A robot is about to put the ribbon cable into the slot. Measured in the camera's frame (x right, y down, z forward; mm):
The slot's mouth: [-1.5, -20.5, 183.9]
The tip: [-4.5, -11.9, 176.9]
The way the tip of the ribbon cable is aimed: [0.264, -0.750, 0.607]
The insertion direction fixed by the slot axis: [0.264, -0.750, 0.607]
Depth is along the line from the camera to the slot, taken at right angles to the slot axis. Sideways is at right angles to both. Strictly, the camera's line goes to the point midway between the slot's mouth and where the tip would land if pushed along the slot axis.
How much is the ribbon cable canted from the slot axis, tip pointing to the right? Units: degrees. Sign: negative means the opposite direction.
0.0
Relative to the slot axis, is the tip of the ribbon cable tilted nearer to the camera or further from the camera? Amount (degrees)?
0.0°
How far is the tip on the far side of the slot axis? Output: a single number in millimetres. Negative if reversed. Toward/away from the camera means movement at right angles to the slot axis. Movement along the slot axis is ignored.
0.0
